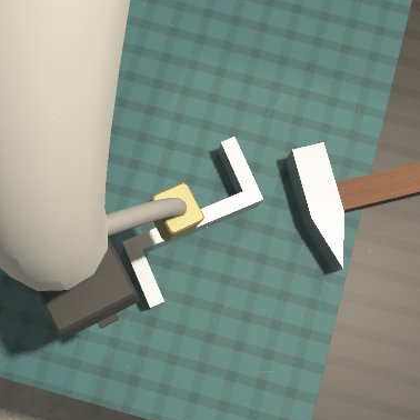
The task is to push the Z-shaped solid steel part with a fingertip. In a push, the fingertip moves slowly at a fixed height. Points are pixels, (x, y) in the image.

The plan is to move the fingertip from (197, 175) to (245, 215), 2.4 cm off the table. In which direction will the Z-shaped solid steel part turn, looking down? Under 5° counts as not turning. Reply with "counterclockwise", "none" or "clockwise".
clockwise
